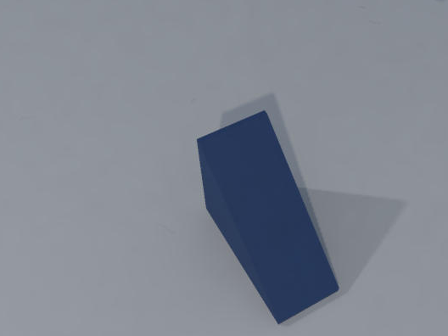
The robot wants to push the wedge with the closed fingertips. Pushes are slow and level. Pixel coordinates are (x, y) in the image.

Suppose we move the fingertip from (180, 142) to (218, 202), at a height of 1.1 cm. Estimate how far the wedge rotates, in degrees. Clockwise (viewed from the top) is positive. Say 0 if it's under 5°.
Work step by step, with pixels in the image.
In the image, it goes mostly down.
The center of mass is at (258, 211). Projected to the push's height, it's at (258, 218).
The push's line passes left of the center of mass.
Pushing down, left of the center of mass, turns it counterclockwise.
Answer: -9
